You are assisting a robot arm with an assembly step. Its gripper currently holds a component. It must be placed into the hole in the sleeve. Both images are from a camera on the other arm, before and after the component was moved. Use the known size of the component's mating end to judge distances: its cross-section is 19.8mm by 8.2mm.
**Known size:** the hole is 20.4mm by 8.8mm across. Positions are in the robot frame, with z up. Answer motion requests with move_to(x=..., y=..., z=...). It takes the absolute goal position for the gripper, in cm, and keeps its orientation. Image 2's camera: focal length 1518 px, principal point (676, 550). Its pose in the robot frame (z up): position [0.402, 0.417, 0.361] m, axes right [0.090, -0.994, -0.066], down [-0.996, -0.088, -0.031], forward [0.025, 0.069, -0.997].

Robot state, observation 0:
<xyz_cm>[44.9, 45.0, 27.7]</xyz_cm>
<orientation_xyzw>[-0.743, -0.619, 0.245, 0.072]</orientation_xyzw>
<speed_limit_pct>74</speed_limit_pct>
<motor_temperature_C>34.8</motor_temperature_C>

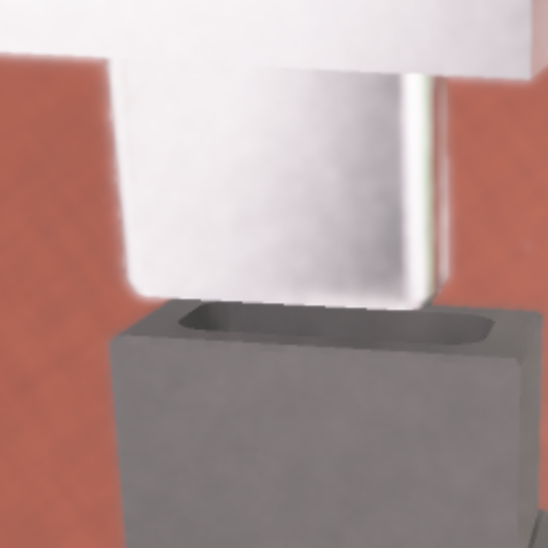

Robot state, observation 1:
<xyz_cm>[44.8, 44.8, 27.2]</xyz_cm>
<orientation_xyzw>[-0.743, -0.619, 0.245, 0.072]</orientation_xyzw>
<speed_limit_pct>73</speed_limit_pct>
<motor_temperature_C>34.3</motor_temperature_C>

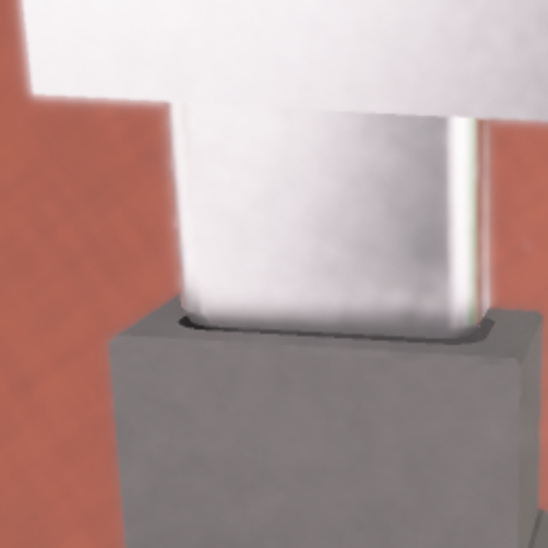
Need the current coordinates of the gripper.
[44.8, 44.8, 27.2]
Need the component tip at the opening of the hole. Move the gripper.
move_to(x=44.8, y=44.8, z=27.2)
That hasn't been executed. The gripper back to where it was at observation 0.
move_to(x=44.9, y=45.0, z=27.7)
